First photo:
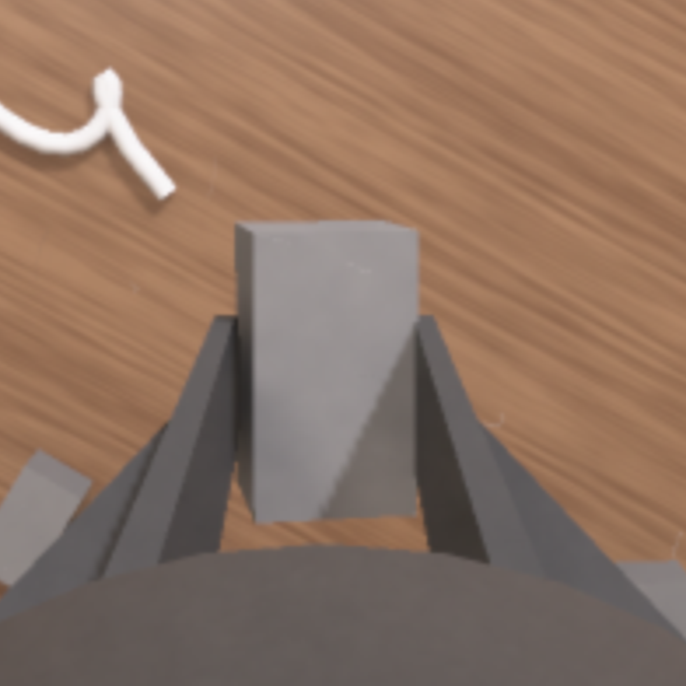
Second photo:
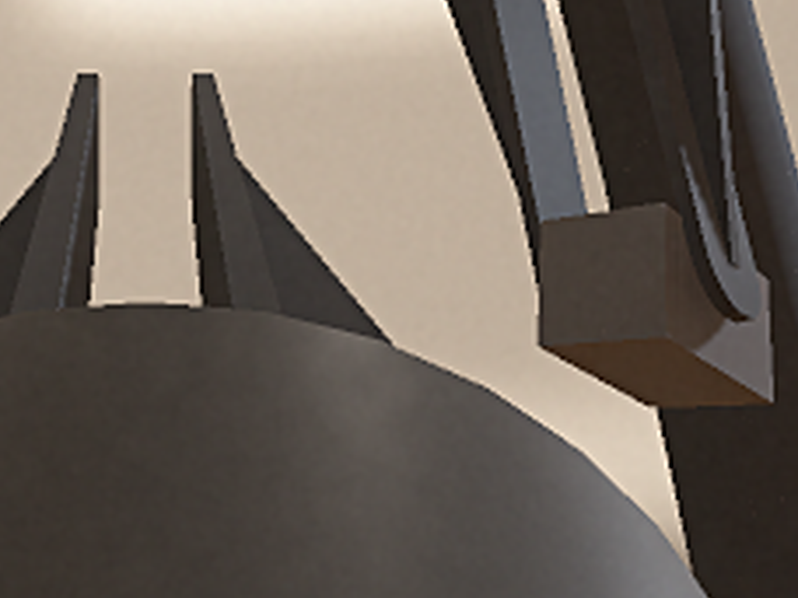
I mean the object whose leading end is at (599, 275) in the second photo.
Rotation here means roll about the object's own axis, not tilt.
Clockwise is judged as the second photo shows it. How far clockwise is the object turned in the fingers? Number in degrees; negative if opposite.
+10
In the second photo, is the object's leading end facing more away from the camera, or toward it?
Toward
